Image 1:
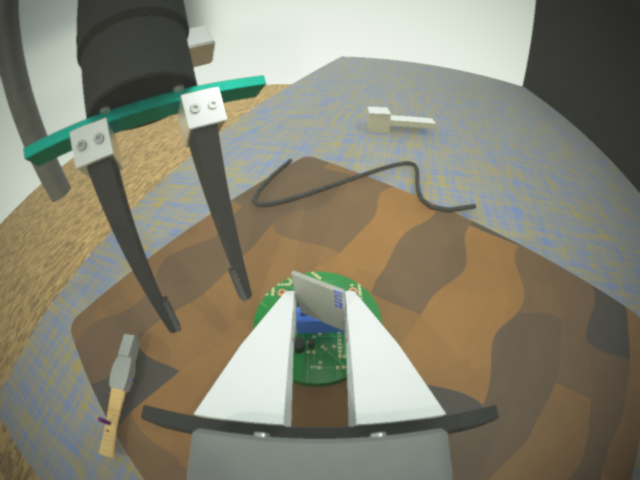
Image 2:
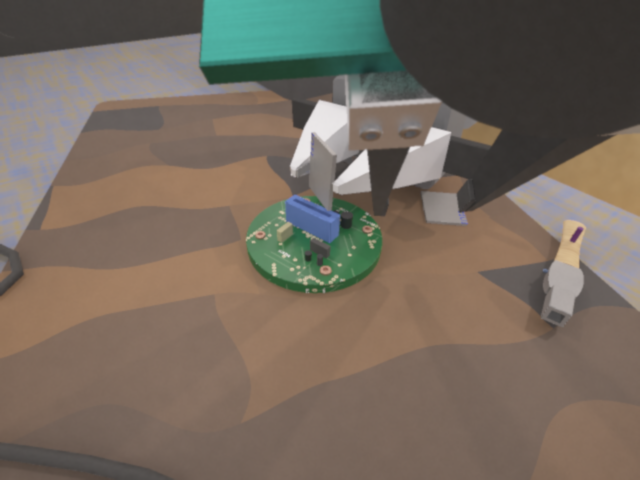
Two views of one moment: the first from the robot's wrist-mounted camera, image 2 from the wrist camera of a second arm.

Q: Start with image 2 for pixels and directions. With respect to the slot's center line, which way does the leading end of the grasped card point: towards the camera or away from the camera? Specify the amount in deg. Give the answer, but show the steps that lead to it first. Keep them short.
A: Leading end at [319, 197]
30 mm back along its center line: [323, 146]
If it were straight, that would be at [320, 145]
The difference has a component of 0.8 px towards the camera
At about 0.96 px/mm, that's 0.8 / 0.96 = 0.8 mm
Its upper end leans asin(0.8 / 30) = 2° that way, so its leading end points away from the camera
=> 2° away

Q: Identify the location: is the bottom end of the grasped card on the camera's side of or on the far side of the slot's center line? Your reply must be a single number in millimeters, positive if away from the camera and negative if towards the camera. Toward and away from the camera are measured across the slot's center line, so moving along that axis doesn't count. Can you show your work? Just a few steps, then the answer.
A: Image 2: leading end at [319, 197], slot at [311, 207]
Image 1: leading end at [322, 320], slot at [324, 313]
Let g be the gap along the axis, d the offset away from image 2's camera, and s the offset to the right in image 2
s ≈ 4.0 mm
In image 2 it looks 5.2 mm out along the axis: 0.81 g + 0.59 d - 0.01 s = 5.2
In image 1 it looks -3.3 mm out along the axis: 0.52 g - 0.7 d - 0.49 s = -3.3
Solving: g = 3.3 mm, d = 4.4 mm
=> +4.4

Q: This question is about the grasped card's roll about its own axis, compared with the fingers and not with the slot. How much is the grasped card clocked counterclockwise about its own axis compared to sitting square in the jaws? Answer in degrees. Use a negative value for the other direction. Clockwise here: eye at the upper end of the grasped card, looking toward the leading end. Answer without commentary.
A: -28

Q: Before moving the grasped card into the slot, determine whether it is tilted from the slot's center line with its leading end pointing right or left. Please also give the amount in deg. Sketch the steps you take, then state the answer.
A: Leading end at [319, 197]
30 mm back along its center line: [323, 146]
If it were straight, that would be at [320, 145]
The difference has a component of 2.4 px right
At about 2.1 px/mm, that's 2.4 / 2.1 = 1.1 mm
Its upper end leans asin(1.1 / 30) = 2° that way, so its leading end points left
=> 2° left

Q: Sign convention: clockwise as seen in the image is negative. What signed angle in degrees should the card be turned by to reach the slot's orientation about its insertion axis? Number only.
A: 28

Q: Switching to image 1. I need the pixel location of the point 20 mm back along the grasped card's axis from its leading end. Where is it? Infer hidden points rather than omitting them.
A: [319, 297]

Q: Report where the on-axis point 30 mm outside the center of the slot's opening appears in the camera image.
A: [322, 277]

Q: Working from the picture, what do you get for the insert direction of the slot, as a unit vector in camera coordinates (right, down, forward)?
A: [0.04, 0.71, 0.71]

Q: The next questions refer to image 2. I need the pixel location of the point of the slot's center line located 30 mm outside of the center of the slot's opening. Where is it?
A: [312, 156]

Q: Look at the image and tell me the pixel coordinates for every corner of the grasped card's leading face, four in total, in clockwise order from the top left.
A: [308, 186], [312, 185], [331, 210], [327, 211]

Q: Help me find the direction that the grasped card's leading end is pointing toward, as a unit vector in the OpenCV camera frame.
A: [-0.06, 0.73, 0.68]

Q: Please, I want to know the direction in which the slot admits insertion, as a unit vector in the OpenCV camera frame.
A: [-0.02, 0.75, 0.66]

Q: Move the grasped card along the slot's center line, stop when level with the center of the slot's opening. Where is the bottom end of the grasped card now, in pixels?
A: [319, 203]

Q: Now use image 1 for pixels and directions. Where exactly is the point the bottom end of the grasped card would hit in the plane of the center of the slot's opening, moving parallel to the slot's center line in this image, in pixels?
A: [322, 323]

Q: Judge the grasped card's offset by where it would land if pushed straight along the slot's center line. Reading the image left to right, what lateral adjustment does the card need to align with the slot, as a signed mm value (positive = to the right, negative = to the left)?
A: +0.9 mm

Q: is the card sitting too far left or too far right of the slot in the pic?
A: too far left
